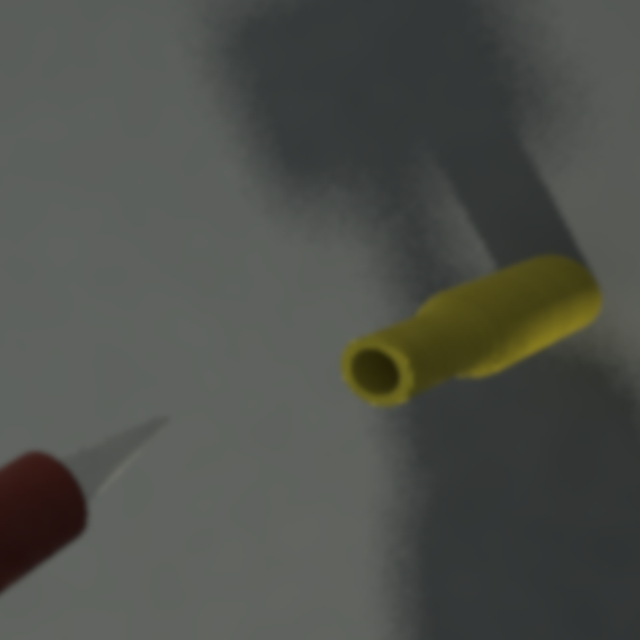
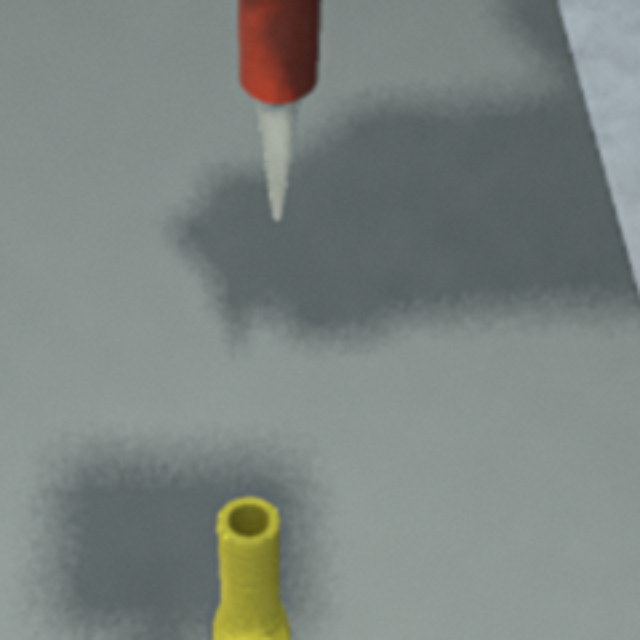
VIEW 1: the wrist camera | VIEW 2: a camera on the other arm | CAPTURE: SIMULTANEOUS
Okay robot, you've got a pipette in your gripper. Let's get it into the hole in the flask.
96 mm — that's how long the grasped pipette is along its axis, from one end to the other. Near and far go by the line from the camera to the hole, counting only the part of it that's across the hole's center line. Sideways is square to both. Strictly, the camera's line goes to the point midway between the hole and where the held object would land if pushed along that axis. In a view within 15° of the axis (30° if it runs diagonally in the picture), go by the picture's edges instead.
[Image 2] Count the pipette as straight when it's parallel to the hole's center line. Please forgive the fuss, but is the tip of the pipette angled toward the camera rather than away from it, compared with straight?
No

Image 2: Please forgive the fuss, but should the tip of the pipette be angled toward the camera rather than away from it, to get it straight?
Yes

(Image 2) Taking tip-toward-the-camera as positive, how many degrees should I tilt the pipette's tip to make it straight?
7 degrees

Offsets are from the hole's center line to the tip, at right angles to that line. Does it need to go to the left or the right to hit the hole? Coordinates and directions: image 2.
left

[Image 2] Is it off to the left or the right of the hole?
right

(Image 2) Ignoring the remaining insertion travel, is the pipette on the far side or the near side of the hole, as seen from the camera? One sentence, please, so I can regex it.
It is on the far side.

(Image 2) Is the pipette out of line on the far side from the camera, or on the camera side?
On the far side from the camera, 7 mm.
